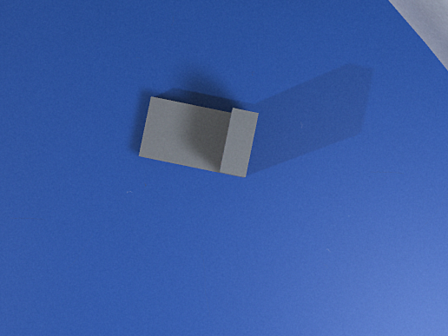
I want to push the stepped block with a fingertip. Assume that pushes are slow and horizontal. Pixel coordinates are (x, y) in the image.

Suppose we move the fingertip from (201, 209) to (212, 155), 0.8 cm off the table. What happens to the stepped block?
It slides along with almost no turn.
